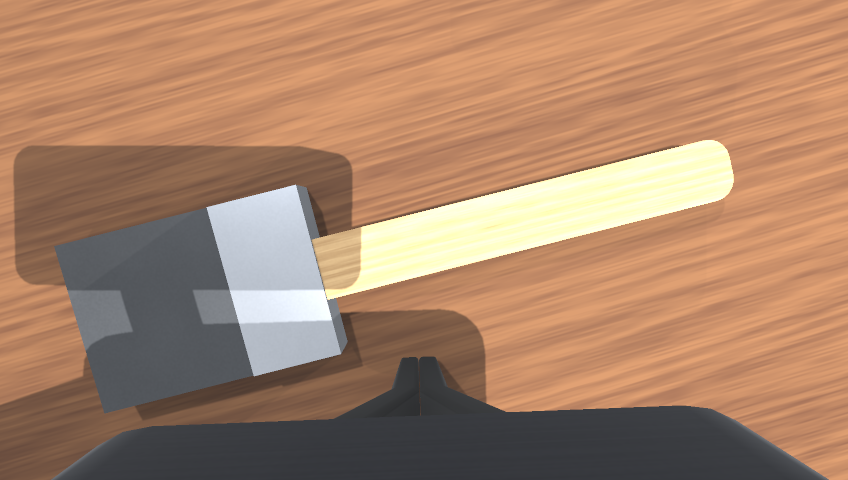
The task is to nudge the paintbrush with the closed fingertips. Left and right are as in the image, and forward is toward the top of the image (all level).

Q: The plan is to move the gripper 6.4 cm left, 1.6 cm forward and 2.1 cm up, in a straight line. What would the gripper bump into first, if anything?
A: The paintbrush

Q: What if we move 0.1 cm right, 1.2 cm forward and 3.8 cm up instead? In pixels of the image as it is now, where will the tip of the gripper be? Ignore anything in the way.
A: [424, 396]

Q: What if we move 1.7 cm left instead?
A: [363, 387]
